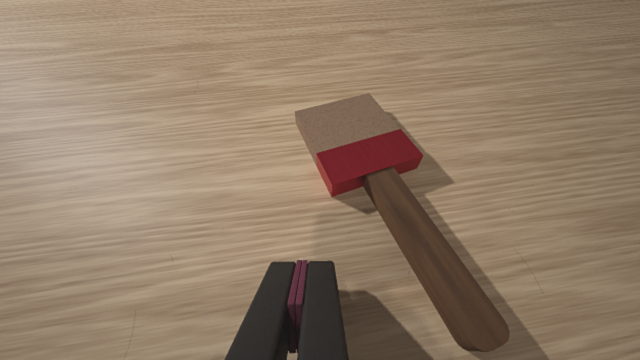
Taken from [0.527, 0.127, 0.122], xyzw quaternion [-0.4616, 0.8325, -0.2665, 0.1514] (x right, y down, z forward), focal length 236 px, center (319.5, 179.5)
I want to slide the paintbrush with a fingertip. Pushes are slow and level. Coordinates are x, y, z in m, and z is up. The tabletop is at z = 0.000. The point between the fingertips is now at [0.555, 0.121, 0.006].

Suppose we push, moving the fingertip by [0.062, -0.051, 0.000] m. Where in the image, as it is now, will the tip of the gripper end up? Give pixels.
[324, 152]

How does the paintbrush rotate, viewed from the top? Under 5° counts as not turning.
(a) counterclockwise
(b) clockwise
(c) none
b
